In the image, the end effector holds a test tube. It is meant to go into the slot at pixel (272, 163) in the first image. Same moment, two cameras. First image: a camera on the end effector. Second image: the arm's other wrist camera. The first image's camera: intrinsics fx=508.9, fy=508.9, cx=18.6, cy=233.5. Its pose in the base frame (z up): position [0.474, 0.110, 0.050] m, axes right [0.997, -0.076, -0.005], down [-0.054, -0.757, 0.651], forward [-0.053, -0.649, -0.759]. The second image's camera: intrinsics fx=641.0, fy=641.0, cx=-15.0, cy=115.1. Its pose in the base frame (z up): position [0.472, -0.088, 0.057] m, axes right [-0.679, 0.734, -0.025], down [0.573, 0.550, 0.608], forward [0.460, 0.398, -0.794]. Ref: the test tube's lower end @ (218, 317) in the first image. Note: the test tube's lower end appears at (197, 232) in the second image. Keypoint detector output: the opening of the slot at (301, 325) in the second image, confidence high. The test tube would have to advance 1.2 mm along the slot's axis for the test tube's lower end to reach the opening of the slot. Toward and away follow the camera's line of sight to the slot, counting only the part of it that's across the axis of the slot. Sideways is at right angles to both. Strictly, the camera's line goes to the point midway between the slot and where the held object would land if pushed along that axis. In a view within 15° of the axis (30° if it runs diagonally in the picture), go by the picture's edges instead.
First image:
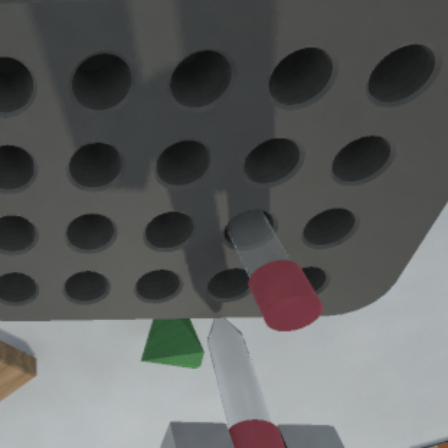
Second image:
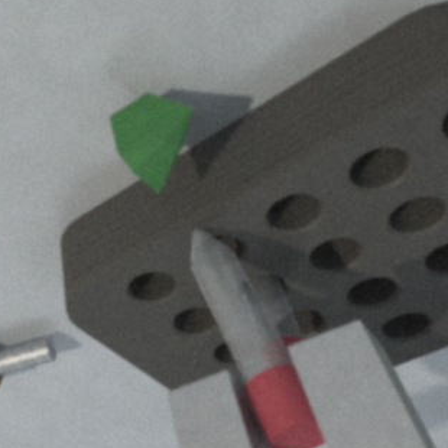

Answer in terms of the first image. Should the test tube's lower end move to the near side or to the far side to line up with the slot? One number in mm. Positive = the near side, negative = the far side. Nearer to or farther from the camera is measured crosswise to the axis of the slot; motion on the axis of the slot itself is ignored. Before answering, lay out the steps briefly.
The first image: leading end at (218, 317), slot at (272, 163)
The second image: leading end at (197, 232), slot at (301, 325)
Let g be the gap along the axis, d the offset away from the first image's camera, and s the offset to the right in the first image
s ≈ -23.8 mm
In the first image it looks 26.1 mm out along the axis: 0.65 g + 0.75 d + 0.12 s = 26.1
In the second image it looks -21.5 mm out along the axis: 0.85 g - 0.36 d + 0.38 s = -21.5
Solving: g = 1.2 mm, d = 37.5 mm
Final answer: 37.5

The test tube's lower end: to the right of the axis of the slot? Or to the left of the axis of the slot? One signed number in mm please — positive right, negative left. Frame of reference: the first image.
-23.8

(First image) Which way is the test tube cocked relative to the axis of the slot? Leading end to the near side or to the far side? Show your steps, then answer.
If it were straight, the test tube would be seen about 53° from end-on
It's seen about 46° from end-on
Its rear end leans 53 - 46 = 7° to the near side, so its leading end points to the far side
Final answer: far side

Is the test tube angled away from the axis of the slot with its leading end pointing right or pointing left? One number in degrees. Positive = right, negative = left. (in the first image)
2

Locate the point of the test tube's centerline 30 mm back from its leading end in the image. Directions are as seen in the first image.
(249, 422)

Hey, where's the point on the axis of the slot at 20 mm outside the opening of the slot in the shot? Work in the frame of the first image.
(318, 229)

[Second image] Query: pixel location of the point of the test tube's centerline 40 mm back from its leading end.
(296, 426)

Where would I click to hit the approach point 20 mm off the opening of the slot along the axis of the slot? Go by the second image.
(336, 408)

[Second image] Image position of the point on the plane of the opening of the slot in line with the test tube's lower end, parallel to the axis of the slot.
(196, 227)

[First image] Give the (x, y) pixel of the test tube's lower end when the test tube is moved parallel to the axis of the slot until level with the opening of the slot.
(217, 313)
